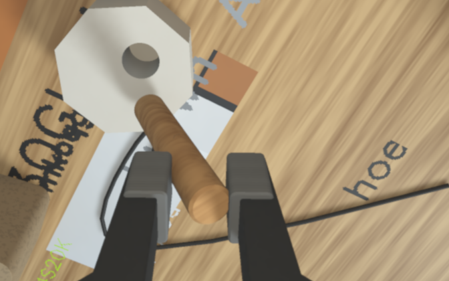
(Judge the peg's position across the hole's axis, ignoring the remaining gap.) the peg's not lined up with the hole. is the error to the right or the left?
to the right

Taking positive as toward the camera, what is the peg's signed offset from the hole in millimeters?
-14.9 mm

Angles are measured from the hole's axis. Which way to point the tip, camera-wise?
Toward the camera.

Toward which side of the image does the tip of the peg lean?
Left
